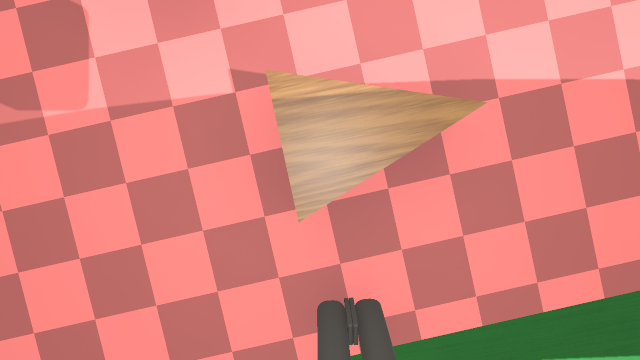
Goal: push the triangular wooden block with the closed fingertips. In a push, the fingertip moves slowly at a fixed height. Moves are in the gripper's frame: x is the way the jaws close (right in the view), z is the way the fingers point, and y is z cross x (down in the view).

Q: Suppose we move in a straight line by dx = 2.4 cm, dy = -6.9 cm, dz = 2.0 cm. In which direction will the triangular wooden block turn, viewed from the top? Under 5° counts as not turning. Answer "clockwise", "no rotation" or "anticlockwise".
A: anticlockwise

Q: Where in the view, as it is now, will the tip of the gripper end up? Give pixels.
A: (403, 123)

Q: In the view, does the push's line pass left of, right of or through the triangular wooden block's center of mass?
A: Right of it
